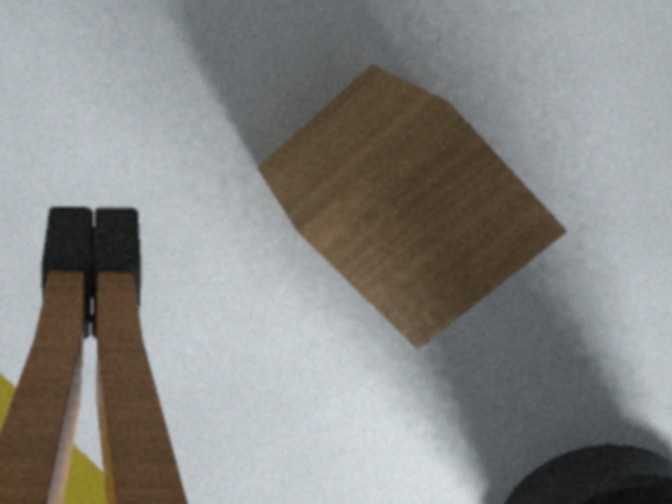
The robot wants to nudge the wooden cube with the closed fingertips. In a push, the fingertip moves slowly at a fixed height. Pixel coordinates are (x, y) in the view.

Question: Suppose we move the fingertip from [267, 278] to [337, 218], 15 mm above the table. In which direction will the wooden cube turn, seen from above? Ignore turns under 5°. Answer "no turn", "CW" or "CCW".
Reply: no turn
